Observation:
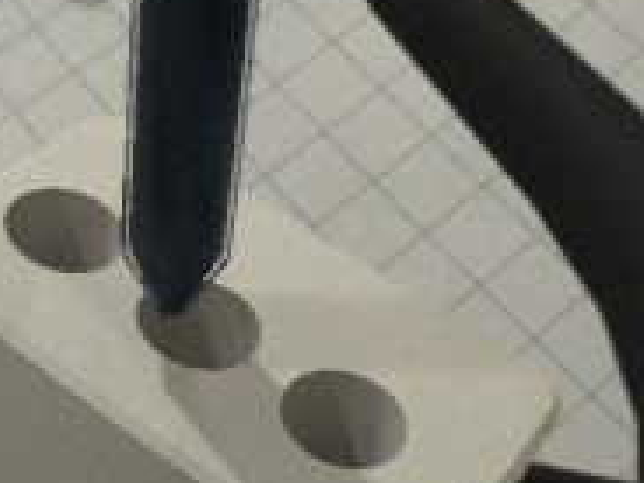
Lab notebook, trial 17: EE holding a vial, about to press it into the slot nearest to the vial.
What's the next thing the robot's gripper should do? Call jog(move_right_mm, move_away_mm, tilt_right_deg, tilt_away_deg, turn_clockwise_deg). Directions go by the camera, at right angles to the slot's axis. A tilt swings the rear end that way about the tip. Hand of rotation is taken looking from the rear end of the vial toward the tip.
jog(3.9, 2.4, 9, 6, 0)
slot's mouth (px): [199, 322]
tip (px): [171, 308]
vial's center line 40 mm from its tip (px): [190, 69]
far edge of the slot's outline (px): [212, 281]
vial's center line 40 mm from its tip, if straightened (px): [250, 62]
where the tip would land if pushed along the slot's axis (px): [165, 325]
